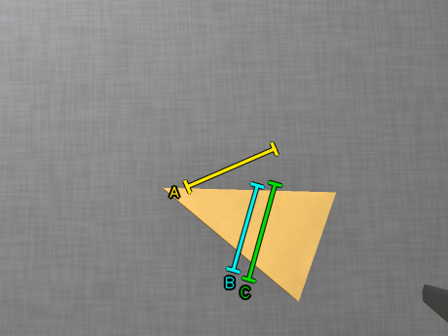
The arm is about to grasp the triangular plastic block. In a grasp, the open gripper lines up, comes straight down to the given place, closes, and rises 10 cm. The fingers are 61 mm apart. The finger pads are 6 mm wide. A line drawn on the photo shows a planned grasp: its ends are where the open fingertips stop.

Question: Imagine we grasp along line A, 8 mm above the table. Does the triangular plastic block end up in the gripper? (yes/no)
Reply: no
